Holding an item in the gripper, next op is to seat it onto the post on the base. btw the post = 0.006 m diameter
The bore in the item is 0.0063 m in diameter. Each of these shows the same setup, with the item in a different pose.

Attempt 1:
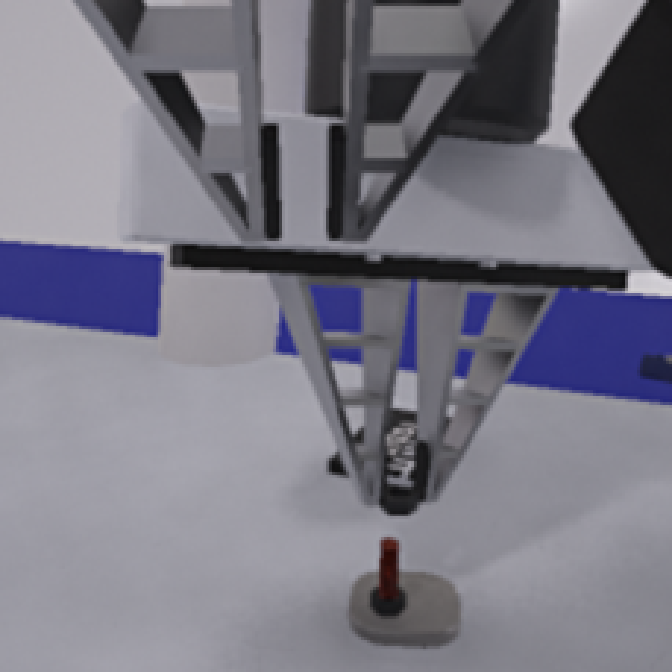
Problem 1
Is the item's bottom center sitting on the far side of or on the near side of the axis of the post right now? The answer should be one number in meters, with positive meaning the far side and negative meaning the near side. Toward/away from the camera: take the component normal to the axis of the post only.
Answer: 0.0028
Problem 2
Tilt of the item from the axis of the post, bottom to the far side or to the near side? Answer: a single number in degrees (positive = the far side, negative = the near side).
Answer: 0
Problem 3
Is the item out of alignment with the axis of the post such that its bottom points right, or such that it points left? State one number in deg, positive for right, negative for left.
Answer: 0
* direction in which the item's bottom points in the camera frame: [0.00, 0.95, 0.33]

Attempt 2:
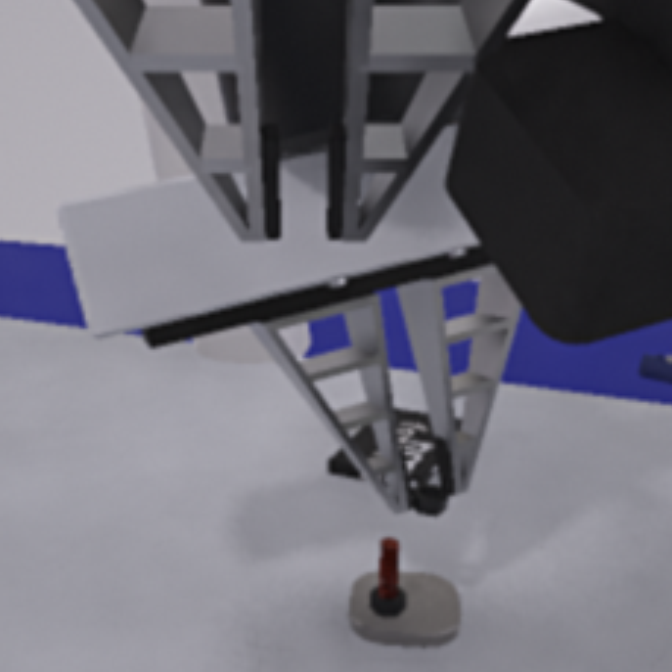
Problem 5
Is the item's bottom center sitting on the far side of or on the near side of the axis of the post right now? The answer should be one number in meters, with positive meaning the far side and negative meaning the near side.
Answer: 0.0048
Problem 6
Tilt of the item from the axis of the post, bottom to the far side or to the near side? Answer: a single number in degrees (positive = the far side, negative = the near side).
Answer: 5
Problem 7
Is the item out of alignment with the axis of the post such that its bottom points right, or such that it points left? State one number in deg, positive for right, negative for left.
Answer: -6
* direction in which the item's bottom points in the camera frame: [-0.10, 0.91, 0.41]

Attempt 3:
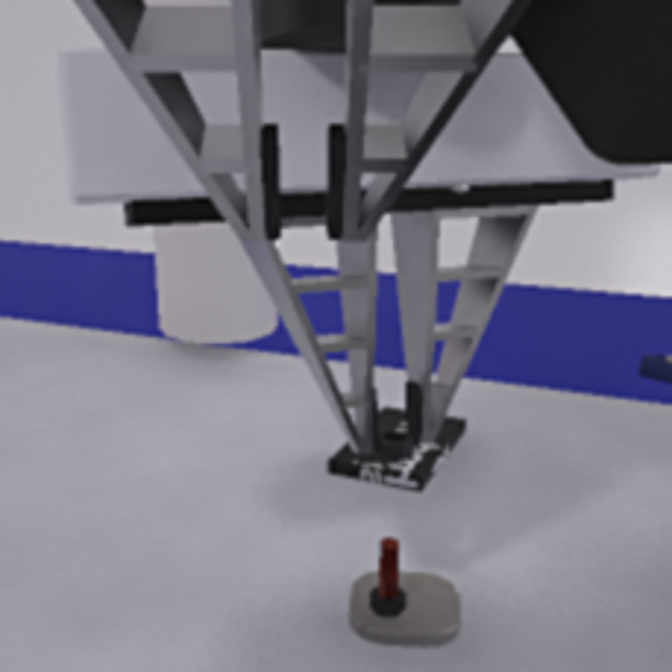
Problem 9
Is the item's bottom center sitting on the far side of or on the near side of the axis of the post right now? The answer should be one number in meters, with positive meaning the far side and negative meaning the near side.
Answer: -0.0001
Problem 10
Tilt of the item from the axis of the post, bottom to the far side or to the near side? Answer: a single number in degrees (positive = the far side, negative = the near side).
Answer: 0
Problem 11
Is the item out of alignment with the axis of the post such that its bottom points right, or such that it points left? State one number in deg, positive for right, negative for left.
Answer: -2
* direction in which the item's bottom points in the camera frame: [-0.02, 0.94, 0.33]

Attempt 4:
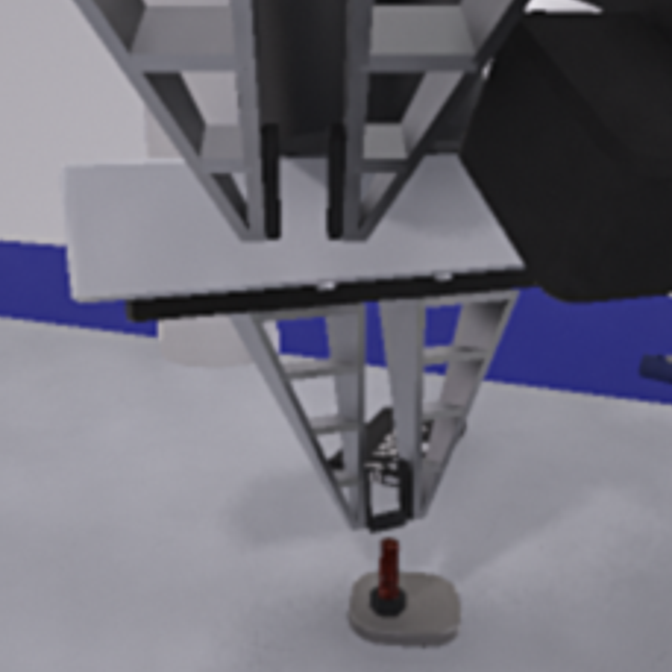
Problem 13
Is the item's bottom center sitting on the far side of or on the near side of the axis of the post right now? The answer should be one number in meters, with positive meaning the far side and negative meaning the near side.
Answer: -0.0011
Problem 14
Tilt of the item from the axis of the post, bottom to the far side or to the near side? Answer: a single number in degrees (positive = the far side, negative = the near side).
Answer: -28
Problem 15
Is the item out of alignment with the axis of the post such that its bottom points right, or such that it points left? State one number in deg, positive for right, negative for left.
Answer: 16
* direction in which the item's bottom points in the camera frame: [0.22, 0.96, -0.17]
